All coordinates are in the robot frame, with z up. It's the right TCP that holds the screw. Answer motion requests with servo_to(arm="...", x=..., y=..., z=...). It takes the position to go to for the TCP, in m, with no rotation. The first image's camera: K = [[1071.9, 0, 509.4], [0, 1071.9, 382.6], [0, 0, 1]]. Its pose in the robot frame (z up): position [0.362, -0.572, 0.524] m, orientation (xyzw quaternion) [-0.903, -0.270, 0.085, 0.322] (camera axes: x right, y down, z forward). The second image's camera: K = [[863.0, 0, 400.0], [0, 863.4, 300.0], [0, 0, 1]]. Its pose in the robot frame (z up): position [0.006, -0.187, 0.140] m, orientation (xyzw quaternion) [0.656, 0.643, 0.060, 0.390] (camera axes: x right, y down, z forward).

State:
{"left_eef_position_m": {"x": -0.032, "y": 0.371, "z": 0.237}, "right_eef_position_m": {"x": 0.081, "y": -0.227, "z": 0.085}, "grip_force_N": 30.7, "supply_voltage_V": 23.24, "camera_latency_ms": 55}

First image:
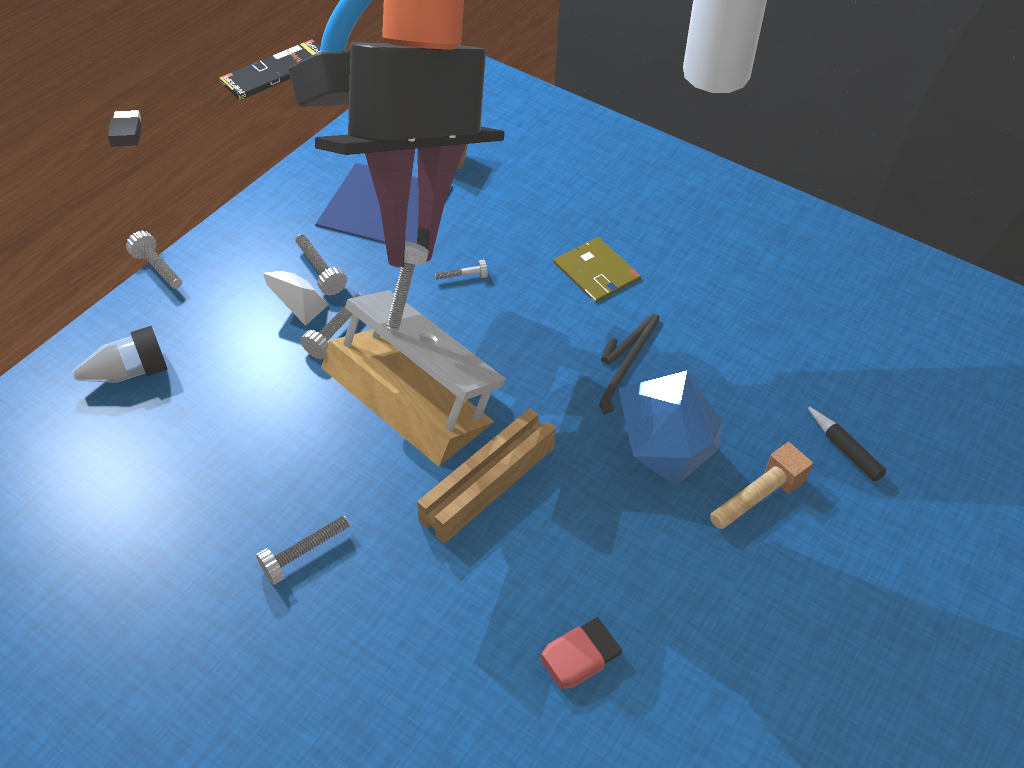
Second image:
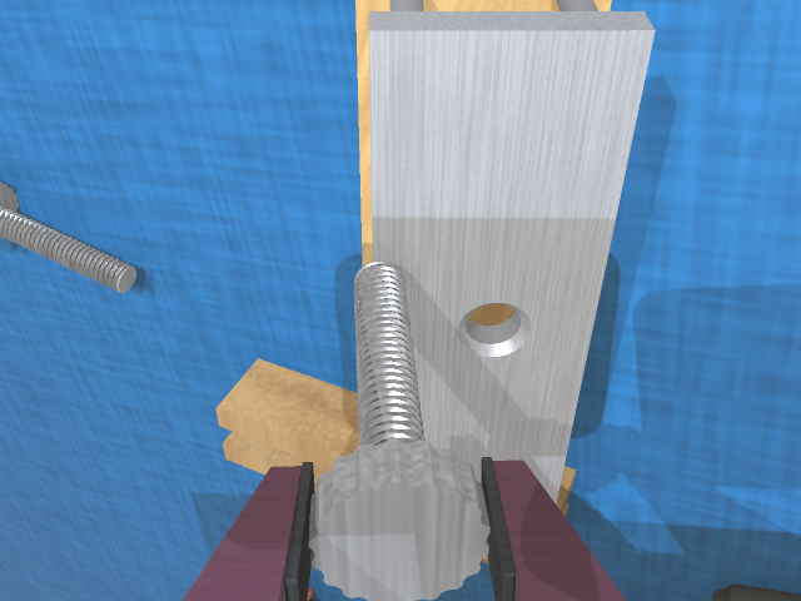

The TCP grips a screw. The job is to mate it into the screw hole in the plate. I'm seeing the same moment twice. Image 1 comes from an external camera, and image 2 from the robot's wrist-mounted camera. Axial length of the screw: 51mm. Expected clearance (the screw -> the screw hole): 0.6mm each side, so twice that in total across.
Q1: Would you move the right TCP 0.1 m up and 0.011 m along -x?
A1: servo_to(arm="right", x=0.070, y=-0.227, z=0.185)
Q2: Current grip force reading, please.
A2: 30.7 N
